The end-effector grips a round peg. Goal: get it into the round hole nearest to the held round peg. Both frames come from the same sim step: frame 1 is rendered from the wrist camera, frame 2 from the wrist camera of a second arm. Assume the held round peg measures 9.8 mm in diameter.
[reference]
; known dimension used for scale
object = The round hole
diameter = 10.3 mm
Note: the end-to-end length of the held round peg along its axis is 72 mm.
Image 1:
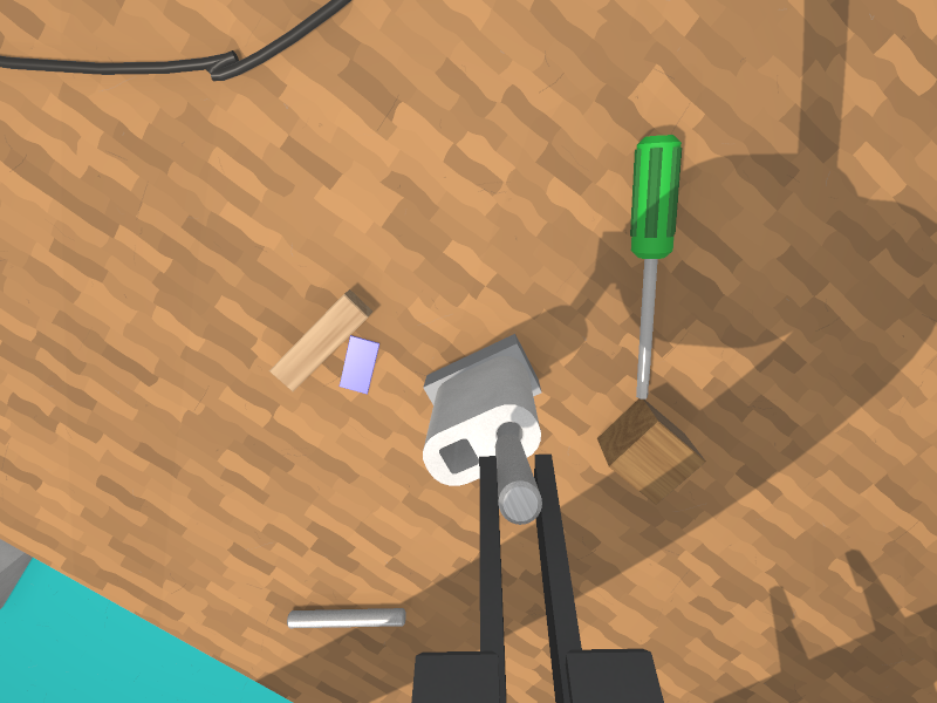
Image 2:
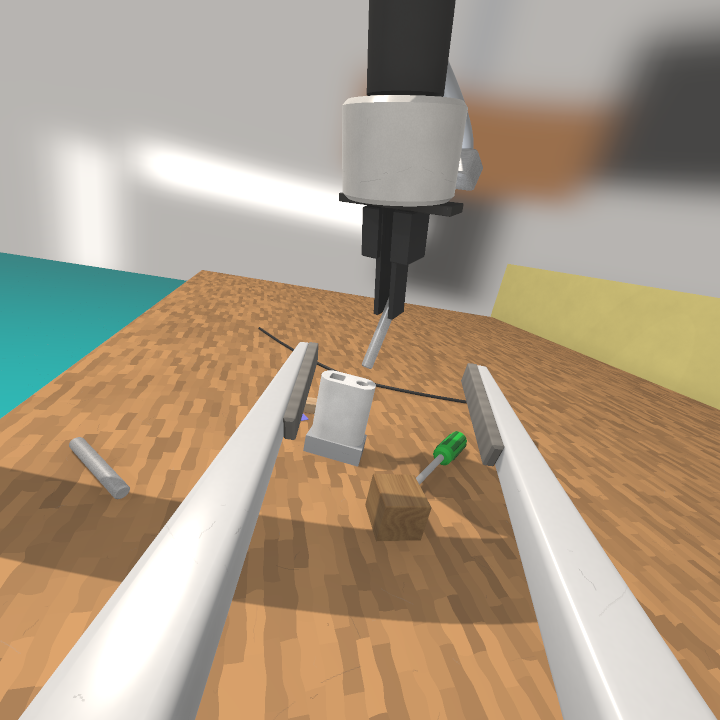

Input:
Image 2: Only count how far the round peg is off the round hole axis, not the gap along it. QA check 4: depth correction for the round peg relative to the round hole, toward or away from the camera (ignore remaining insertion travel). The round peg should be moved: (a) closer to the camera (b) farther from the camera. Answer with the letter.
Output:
a

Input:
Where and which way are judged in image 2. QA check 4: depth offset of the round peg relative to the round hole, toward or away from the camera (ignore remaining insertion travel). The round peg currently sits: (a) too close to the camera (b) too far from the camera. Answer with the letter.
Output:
b

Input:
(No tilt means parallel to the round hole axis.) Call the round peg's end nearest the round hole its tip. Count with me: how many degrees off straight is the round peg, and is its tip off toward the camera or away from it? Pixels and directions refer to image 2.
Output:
16.8 degrees, toward the camera.

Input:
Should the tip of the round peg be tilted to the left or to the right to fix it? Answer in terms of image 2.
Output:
The tip should be tilted to the right.

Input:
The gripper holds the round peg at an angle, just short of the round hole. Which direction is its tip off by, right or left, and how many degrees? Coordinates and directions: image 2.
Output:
Left, 9.8 degrees
